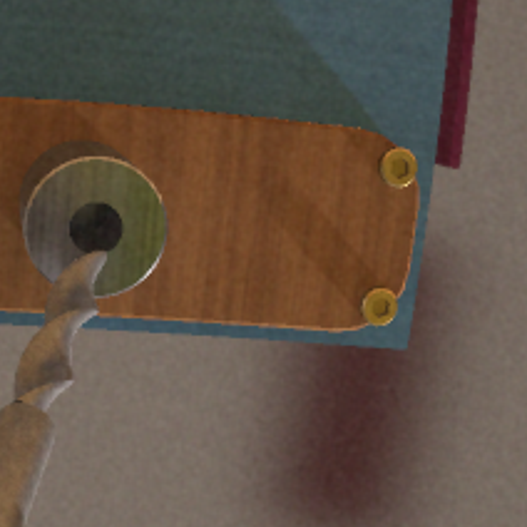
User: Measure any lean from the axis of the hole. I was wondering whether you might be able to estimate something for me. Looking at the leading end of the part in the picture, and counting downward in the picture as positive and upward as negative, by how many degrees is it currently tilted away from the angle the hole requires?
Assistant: -13.6°
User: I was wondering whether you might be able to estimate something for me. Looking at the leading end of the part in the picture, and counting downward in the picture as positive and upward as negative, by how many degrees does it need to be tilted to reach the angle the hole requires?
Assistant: +13.6°
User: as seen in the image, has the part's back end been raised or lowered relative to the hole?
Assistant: it's been lowered.
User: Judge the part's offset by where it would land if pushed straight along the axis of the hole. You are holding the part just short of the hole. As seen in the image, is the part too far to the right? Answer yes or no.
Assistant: No
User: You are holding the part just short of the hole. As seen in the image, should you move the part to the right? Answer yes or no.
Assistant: Yes
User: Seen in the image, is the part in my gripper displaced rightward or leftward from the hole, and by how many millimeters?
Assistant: Leftward, 1.4 mm
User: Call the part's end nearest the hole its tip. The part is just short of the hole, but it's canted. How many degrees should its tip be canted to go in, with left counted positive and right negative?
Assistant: +14.3°
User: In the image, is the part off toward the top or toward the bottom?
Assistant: Bottom
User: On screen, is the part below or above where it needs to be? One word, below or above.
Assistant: below
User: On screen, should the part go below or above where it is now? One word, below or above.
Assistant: above
